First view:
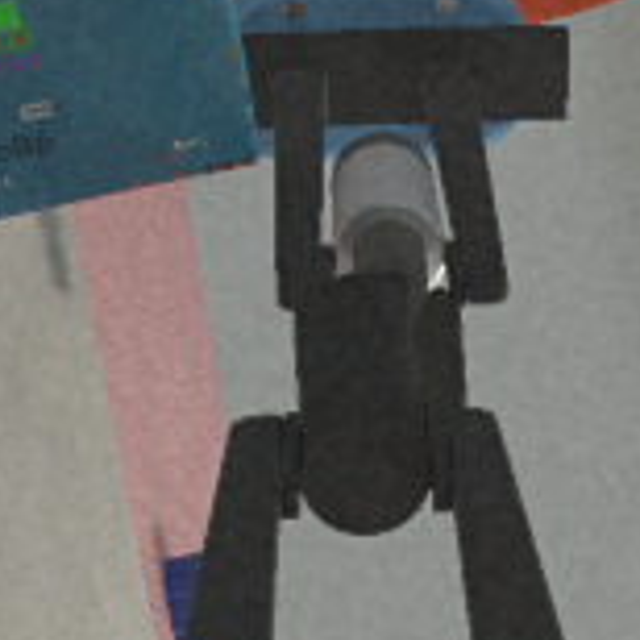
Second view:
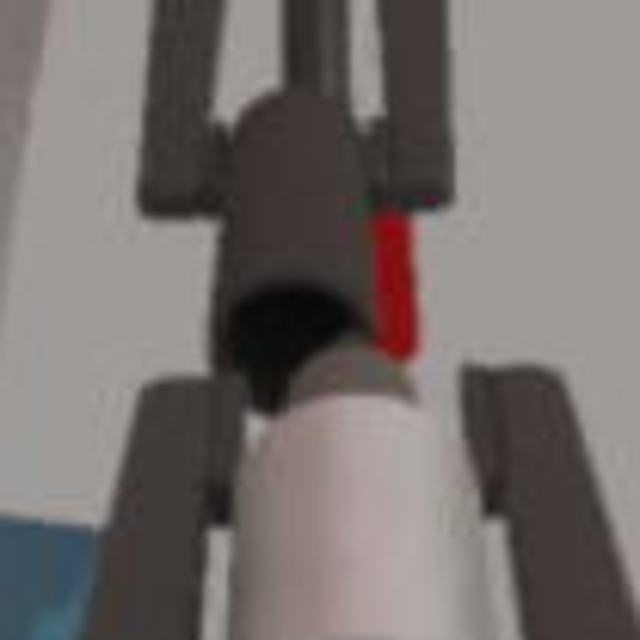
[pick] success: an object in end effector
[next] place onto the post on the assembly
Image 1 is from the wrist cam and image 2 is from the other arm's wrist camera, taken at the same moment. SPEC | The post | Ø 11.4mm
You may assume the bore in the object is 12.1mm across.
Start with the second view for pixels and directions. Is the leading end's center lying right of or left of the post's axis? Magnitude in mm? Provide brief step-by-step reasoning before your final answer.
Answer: Leading end at (291,349), post at (351,351)
Gap along the axis ≈ 0.3 mm
Pushed straight on, it lands at (291,351)
Its miss has a component of 59.3 px left
Scale that way ≈ 12.32 px/mm
Offset = 59.3 / 12.32 = 4.8 mm
Final answer: Left, 4.8 mm
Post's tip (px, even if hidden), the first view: (394,315)
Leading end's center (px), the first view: (359,318)
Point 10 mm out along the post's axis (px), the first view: (397,346)
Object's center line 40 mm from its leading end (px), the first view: (364,457)
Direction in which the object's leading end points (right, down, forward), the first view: [-0.03, -0.47, 0.88]
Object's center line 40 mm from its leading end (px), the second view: (296,170)
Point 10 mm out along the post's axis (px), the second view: (349,296)
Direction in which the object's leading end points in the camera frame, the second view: [0.01, 0.47, -0.88]
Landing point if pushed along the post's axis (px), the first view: (359,317)
